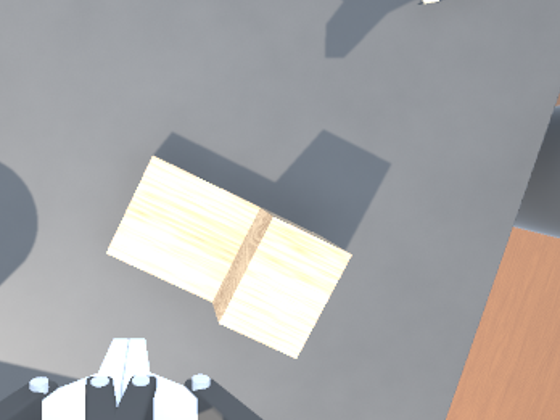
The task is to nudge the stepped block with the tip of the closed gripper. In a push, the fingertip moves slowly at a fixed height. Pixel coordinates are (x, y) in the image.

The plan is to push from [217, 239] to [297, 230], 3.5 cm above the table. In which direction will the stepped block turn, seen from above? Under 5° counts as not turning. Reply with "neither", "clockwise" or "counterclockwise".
clockwise
